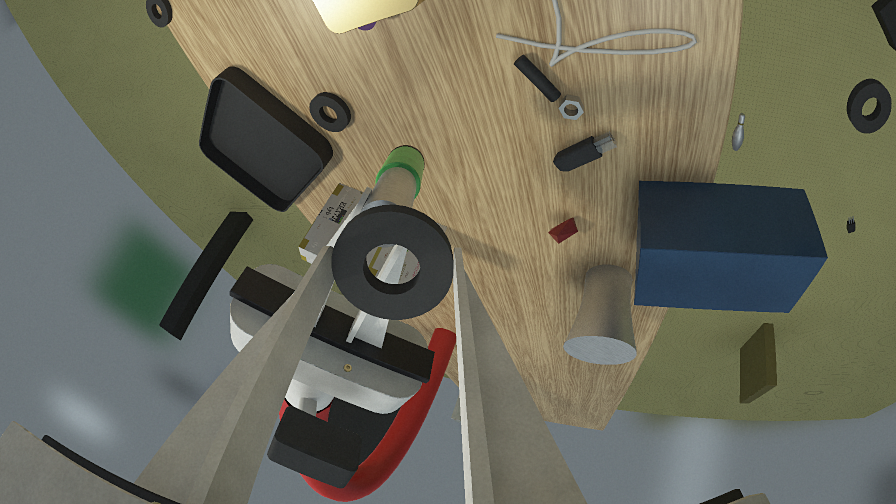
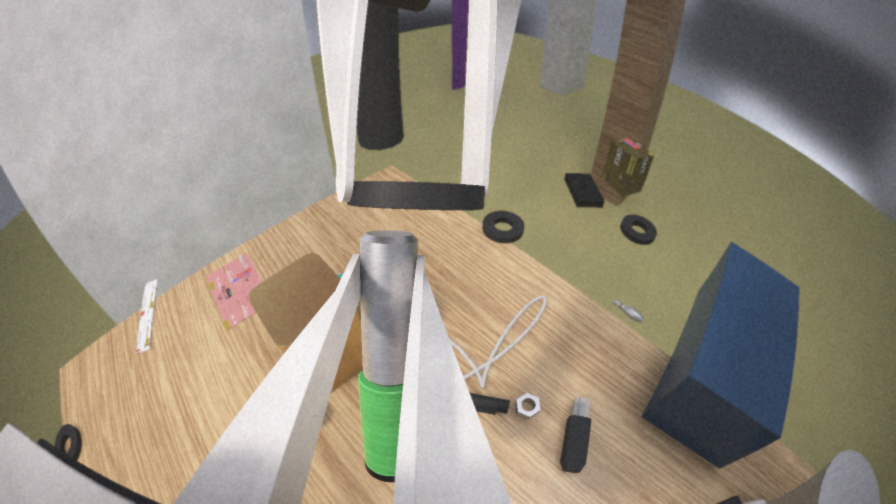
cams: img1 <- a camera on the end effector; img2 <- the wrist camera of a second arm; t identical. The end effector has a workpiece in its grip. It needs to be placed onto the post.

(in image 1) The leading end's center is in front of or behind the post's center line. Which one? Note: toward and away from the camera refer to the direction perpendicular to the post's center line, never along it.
behind
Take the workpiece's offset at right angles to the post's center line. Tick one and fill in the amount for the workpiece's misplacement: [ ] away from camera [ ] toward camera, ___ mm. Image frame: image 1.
Away from camera, 7.3 mm
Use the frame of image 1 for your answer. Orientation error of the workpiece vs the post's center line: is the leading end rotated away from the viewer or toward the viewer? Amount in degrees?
away, 1°
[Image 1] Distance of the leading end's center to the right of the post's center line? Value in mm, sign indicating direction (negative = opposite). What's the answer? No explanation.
7.8
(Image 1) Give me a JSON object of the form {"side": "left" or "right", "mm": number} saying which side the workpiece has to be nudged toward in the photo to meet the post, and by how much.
{"side": "left", "mm": 7.8}
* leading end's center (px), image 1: (393, 260)
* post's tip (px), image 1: (382, 226)
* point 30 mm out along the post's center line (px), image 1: (368, 265)
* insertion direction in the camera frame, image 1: [-0.02, -0.46, 0.89]
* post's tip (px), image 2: (389, 233)
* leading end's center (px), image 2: (415, 205)
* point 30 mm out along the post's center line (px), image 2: (392, 145)
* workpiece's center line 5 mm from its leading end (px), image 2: (416, 190)
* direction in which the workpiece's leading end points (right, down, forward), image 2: [-0.04, 0.98, 0.17]
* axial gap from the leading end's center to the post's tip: 10.1 mm
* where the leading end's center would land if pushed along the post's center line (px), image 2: (414, 236)
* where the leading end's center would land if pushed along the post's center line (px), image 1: (396, 248)
